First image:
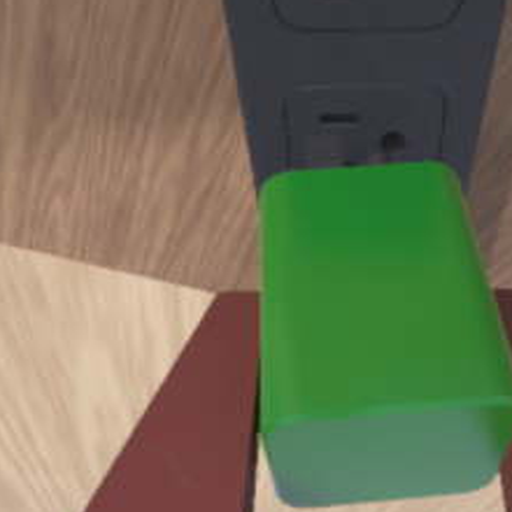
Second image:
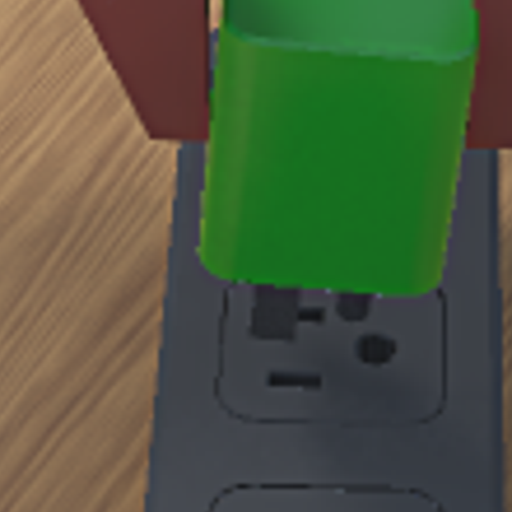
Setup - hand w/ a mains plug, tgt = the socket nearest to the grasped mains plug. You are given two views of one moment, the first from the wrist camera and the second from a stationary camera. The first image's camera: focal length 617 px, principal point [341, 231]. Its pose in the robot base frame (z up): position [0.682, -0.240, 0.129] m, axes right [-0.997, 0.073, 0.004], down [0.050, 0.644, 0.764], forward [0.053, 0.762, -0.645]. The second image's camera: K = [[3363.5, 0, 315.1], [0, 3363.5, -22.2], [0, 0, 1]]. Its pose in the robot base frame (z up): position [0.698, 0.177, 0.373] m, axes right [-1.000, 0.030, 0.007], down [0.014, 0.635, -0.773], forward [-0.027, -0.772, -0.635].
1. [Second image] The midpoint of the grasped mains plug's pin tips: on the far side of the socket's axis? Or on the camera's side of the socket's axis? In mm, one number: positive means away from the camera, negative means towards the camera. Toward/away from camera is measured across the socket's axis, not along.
1
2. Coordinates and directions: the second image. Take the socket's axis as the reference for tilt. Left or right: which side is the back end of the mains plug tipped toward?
Right
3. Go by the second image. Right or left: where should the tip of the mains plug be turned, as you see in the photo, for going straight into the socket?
right
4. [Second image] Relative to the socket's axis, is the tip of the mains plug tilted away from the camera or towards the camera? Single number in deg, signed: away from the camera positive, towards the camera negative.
-1
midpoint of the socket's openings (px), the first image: [364, 144]
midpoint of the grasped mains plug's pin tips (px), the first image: [348, 161]
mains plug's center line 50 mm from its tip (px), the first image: [381, 393]
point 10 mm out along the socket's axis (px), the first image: [365, 178]
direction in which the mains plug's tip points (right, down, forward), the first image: [-0.09, -0.75, 0.66]
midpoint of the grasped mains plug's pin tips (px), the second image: [310, 309]
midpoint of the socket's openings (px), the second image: [333, 347]
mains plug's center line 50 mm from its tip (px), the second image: [345, 32]
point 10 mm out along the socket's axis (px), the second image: [334, 296]
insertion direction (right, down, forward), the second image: [-0.01, 0.77, 0.63]
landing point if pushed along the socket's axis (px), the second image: [309, 340]
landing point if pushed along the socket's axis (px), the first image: [348, 140]
